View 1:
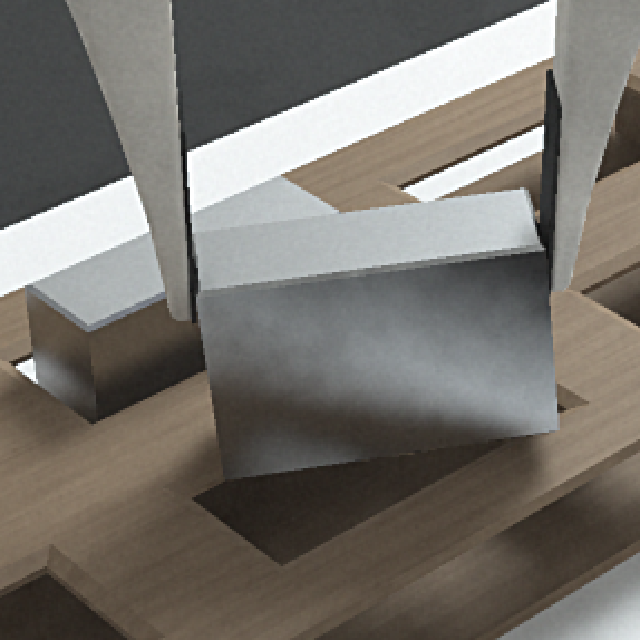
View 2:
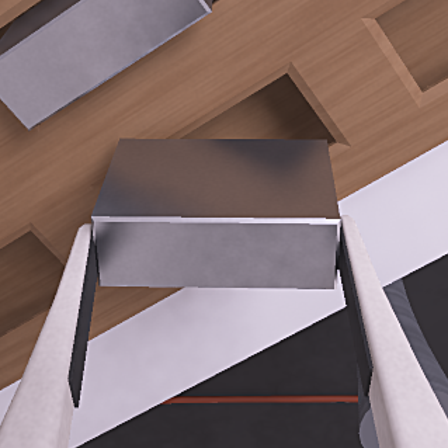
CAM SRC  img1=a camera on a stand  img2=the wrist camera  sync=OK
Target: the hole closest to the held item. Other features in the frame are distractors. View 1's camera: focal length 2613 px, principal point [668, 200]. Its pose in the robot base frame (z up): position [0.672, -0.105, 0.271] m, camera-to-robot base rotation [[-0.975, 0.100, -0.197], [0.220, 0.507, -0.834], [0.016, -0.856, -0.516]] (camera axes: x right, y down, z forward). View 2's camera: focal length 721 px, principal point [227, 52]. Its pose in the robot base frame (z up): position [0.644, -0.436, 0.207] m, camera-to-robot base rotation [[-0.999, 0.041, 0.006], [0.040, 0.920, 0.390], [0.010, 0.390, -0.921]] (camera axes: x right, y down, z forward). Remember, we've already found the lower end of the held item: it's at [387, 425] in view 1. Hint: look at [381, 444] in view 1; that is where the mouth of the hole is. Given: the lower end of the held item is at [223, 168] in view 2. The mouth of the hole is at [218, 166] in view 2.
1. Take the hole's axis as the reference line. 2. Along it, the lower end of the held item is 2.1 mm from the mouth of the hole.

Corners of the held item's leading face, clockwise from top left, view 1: [223, 418], [537, 372], [554, 432], [229, 480]
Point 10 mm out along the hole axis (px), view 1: [377, 375]
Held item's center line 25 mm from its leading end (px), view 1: [367, 248]
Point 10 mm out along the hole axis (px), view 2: [218, 195]
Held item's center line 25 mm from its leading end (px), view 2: [216, 250]
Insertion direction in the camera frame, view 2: [-0.01, -0.39, 0.92]
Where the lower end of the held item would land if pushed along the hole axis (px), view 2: [223, 163]
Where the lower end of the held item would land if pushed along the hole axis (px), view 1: [388, 439]

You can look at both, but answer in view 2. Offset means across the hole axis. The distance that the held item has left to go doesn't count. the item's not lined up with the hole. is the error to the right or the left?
to the right

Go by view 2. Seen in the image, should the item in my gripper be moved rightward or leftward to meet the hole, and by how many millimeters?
Leftward, 1 mm

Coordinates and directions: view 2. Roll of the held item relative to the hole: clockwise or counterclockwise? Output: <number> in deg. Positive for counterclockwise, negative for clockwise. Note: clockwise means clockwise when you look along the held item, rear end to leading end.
-33

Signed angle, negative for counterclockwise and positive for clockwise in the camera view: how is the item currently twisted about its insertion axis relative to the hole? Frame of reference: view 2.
33°

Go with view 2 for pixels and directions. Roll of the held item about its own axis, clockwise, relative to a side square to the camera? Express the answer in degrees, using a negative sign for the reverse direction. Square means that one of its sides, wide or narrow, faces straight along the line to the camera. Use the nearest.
-6

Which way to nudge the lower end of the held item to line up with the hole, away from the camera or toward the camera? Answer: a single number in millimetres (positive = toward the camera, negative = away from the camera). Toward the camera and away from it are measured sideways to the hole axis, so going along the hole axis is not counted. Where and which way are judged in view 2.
-1

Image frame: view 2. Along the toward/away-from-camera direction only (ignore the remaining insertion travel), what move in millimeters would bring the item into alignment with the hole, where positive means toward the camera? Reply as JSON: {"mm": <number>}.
{"mm": -1}

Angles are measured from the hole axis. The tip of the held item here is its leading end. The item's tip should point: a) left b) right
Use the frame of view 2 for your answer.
a

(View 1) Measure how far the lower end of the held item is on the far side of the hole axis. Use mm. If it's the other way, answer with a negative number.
1
